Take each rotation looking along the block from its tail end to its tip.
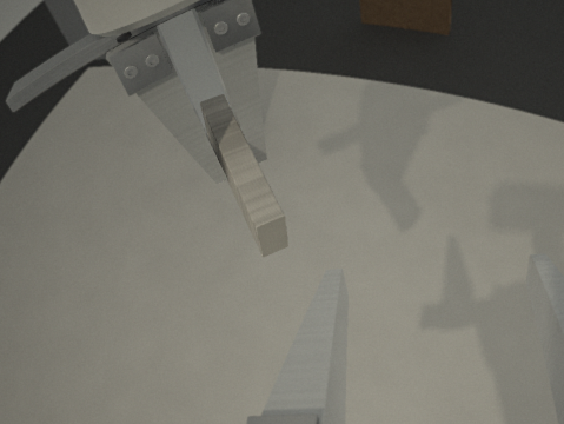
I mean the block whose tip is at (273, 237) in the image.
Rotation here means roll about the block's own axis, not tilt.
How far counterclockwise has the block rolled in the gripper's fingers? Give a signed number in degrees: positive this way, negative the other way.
8

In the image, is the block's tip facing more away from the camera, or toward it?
Toward

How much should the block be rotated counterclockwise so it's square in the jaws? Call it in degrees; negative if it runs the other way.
-8
